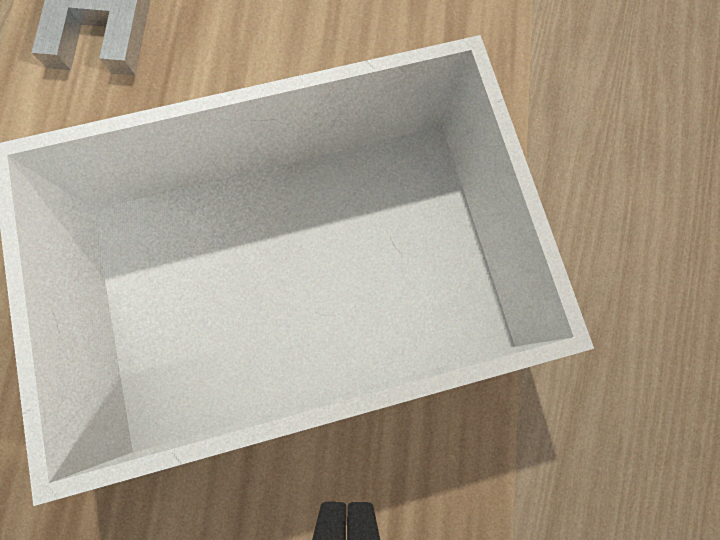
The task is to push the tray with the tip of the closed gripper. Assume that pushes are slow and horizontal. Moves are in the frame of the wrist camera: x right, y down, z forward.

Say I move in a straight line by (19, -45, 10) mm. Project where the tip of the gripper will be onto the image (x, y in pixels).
(420, 331)

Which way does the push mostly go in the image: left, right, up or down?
up

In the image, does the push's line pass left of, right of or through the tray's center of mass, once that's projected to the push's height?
Right of it

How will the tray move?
It slides, and turns counterclockwise by about 15° (seen from above).
